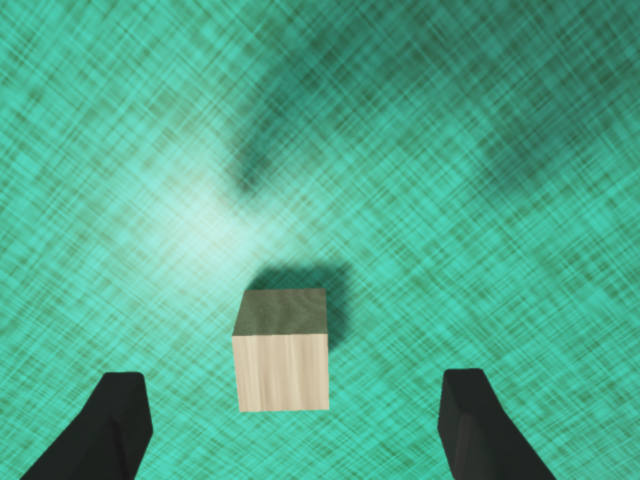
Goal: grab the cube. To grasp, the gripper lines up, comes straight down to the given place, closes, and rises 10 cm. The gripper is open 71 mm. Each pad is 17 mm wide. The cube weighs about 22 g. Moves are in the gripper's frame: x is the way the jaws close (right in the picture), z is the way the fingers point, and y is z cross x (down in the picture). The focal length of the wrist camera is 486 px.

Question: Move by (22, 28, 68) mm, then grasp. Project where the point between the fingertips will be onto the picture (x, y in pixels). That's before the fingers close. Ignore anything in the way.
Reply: (357, 340)

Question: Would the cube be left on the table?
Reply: Yes
